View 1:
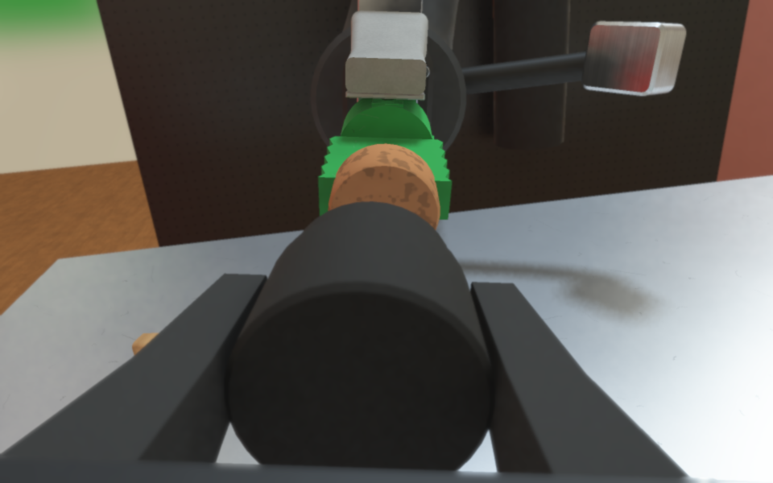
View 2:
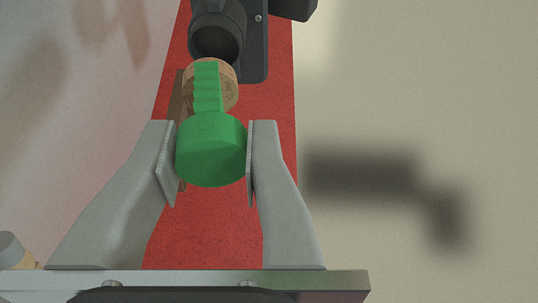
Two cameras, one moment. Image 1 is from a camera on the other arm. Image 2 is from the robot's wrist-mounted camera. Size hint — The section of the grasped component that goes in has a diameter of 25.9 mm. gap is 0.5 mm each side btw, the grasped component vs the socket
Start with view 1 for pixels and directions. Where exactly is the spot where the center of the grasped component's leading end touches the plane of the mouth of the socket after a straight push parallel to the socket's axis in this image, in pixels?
(380, 272)
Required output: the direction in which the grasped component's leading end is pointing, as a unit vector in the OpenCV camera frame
[-0.01, 0.52, -0.86]
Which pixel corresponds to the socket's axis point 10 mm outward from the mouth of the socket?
(372, 257)
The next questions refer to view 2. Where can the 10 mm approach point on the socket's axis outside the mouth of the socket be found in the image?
(212, 58)
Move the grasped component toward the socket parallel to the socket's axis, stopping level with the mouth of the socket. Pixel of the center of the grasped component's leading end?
(216, 45)
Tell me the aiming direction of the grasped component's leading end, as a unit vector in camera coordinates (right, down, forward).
[-0.14, -0.74, 0.65]
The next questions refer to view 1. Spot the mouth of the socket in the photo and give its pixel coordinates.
(370, 280)
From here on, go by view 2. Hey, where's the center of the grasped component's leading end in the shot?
(210, 79)
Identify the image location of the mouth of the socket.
(214, 48)
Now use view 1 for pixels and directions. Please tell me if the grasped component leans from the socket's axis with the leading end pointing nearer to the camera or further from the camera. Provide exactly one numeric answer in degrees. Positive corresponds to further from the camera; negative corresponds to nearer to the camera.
8
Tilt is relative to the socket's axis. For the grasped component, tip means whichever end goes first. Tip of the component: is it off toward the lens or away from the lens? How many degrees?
Away from the lens, 8°
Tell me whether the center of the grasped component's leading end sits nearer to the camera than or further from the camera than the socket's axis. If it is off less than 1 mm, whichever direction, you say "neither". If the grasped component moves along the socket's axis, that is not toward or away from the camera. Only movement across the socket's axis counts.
Nearer
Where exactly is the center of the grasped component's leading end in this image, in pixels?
(384, 216)
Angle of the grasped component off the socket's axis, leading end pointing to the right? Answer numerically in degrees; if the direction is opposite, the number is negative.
1
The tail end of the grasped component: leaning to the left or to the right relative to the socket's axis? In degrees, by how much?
Left, 1°
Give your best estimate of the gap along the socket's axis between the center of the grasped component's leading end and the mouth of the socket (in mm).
30.1 mm
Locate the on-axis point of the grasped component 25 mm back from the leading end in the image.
(385, 172)
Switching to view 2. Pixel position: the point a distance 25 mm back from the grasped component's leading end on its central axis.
(211, 113)
